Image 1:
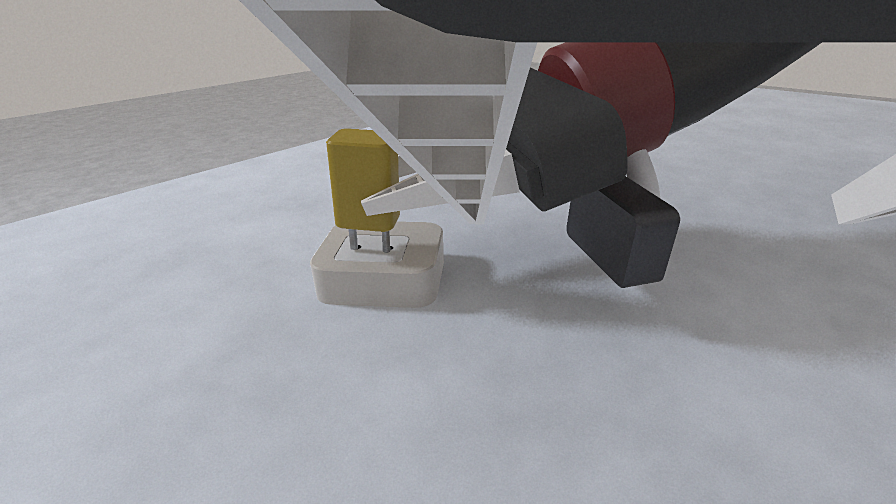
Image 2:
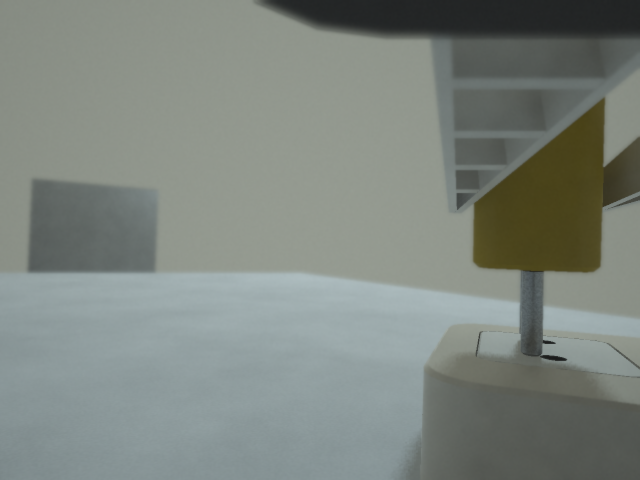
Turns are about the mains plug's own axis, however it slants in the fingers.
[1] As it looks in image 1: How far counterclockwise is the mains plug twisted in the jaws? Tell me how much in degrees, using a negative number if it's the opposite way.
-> -23
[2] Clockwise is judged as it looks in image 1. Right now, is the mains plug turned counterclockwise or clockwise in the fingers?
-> clockwise
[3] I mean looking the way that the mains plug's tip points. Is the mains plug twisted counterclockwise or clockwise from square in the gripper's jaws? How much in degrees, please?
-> clockwise, 23°
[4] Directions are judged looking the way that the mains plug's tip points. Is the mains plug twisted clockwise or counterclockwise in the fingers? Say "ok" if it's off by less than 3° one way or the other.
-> clockwise
